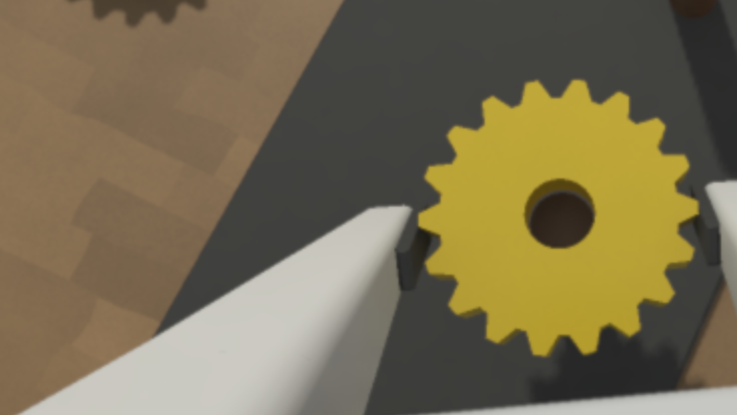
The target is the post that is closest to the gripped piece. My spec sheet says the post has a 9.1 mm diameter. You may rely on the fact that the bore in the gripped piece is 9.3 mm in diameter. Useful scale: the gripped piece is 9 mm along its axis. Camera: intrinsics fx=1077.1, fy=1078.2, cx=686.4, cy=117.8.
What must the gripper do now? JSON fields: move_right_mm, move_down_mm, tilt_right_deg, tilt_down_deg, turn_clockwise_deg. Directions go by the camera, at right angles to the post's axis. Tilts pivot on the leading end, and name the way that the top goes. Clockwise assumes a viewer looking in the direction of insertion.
{"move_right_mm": -0.1, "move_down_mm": 0.0, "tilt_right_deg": 0, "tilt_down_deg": 0, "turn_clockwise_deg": 0}
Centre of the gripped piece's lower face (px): [562, 223]
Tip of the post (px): [562, 224]
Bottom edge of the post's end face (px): [561, 256]
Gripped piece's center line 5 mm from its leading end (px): [561, 218]
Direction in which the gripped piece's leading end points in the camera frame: [-0.08, 0.23, 0.97]
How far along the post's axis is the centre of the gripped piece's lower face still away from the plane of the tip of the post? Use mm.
Can't tell exactly from nearly end-on: about 0 to 6 mm. A side view would help.
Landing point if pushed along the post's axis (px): [562, 224]
